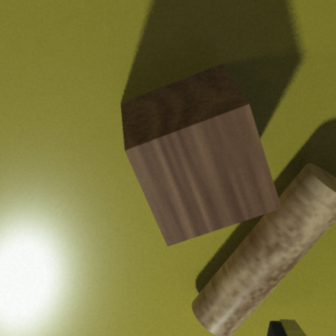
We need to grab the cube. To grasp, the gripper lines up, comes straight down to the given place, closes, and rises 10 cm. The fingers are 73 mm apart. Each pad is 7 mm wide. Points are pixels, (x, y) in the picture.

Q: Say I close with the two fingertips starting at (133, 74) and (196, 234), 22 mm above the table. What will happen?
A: It's held firmly, and lifts cleanly.
